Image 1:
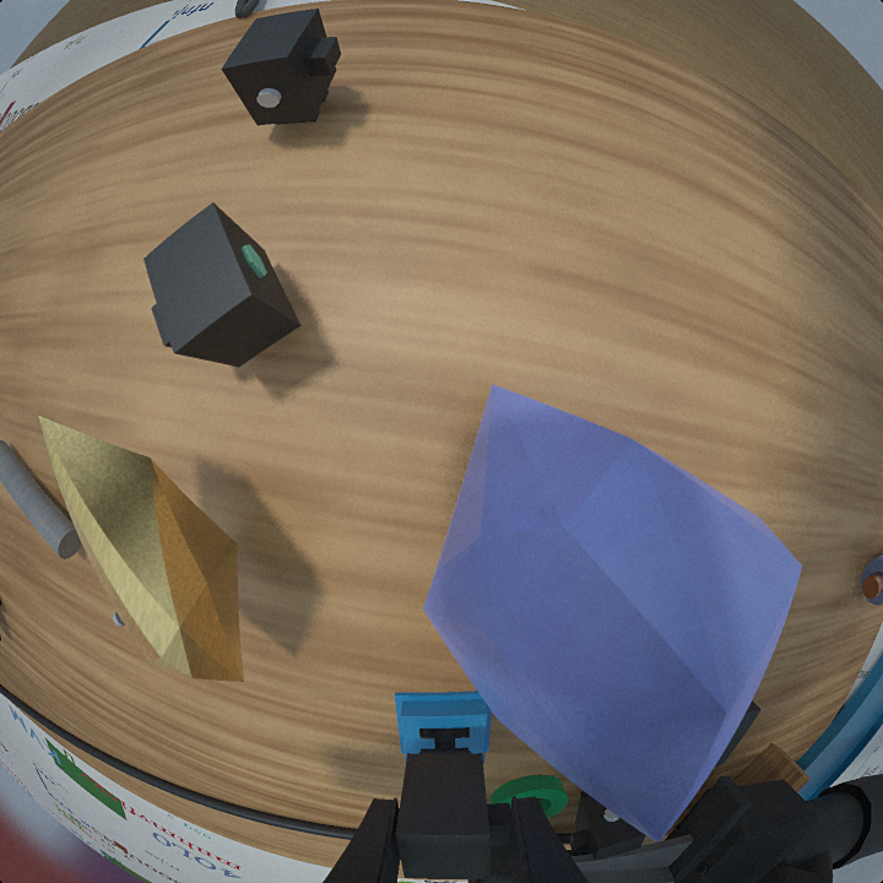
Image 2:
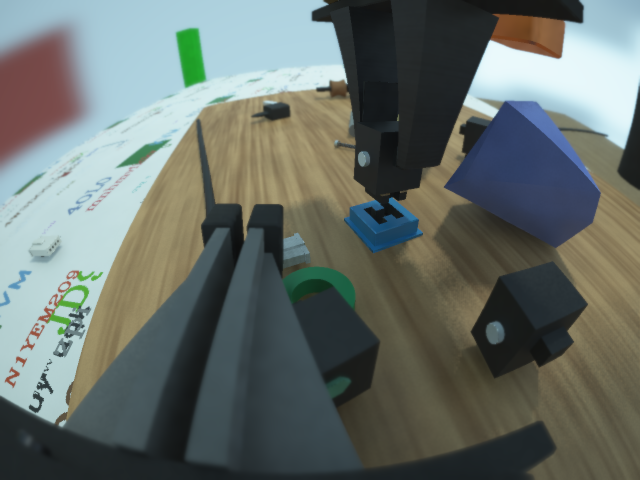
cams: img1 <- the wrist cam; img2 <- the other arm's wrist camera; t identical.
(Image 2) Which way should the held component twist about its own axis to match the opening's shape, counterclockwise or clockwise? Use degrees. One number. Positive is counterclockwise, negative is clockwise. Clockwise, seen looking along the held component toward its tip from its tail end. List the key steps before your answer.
Across its tip, its midline runs from x=373, y=198 to x=396, y=193
Matched to the opening, that would run from x=373, y=198 to x=396, y=193
So it's rolled about 0°
So: 0
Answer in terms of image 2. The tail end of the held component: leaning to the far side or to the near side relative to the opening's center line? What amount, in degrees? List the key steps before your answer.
If it were straight, the held component would be seen about 60° from end-on
It's seen about 65° from end-on
Its tail end leans 65 - 60 = 5° to the far side, so its tip points to the near side
So: 5 degrees to the far side
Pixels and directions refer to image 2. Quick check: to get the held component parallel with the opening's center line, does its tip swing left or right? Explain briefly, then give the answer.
Tip at x=385, y=195
30 mm back along its center line: x=392, y=126
If it were straight, that would be at x=388, y=127
The difference has a component of 3.5 px right
At about 2.62 px/mm, that's 3.5 / 2.62 = 1.3 mm
Its tail end leans asin(1.3 / 30) = 2° that way, so its tip points left
So: Right
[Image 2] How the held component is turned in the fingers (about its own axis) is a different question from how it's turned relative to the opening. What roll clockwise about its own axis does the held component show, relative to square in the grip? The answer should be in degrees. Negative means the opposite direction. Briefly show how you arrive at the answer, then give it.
Across its tip, its midline runs from x=373, y=198 to x=396, y=193
Square in the fingers, that would run from x=373, y=198 to x=396, y=193
So it's rolled about 0°
So: 0
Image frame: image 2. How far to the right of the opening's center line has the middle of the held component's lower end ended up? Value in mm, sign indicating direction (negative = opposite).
0.0
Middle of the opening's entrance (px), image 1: x=444, y=743
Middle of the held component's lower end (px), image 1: x=445, y=766
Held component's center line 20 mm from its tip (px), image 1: x=444, y=824
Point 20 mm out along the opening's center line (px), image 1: x=446, y=799
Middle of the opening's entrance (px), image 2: x=383, y=212
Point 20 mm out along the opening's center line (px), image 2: x=386, y=171
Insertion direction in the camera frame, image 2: [0.05, 0.78, 0.62]
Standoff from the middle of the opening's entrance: 8.5 mm
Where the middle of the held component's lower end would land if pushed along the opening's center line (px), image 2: x=383, y=212
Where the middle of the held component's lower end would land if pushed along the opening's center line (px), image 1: x=445, y=743
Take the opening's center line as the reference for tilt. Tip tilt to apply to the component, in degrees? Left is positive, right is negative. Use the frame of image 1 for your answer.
+2°
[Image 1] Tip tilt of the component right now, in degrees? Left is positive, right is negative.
-2°
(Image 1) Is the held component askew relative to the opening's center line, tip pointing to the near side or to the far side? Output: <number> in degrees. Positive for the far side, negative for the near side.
+5
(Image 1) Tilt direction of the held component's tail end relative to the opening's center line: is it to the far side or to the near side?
Near side
